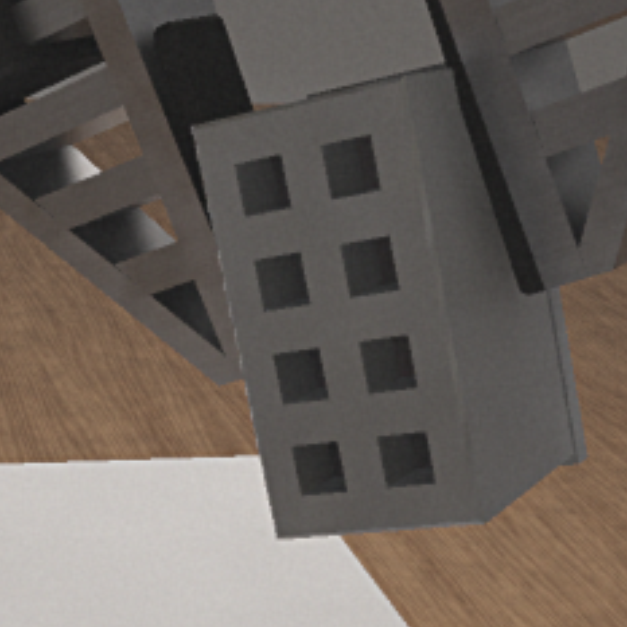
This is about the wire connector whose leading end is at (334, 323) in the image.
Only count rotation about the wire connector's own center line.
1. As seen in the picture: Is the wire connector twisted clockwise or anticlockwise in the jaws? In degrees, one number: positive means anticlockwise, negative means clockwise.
-7.6
